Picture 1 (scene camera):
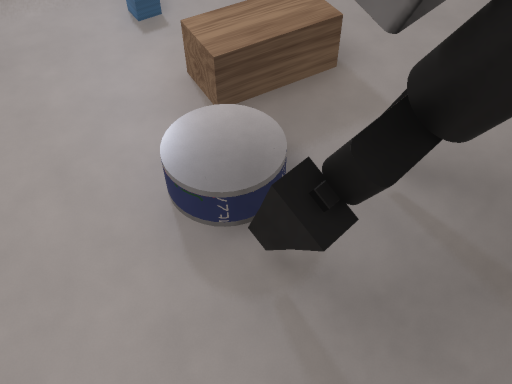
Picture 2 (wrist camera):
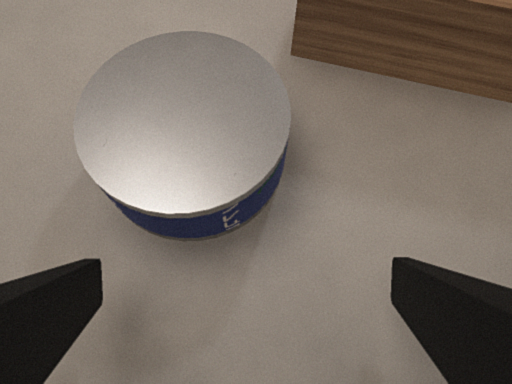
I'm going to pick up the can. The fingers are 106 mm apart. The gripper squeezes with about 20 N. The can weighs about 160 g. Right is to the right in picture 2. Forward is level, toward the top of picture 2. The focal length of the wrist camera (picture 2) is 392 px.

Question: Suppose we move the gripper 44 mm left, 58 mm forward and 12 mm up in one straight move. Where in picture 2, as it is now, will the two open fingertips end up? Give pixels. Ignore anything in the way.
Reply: [2, 125] and [270, 125]

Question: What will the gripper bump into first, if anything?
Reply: The can

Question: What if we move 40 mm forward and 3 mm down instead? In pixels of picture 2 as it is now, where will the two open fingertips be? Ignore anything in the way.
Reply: [119, 183] and [375, 182]
